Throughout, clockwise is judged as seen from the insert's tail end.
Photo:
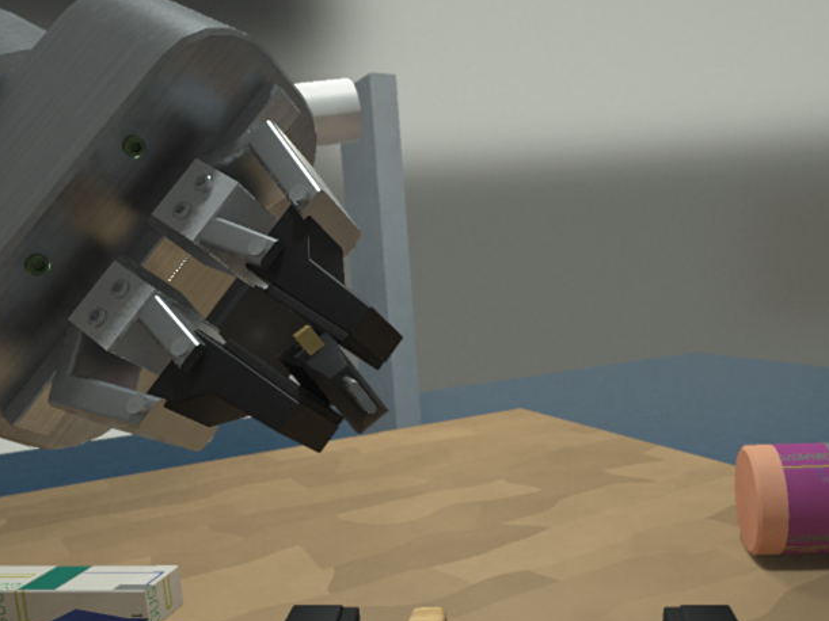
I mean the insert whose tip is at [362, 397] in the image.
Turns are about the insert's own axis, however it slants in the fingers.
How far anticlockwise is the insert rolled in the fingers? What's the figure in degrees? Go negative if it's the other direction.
16
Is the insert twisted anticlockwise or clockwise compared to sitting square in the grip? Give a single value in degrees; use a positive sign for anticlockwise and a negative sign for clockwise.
16
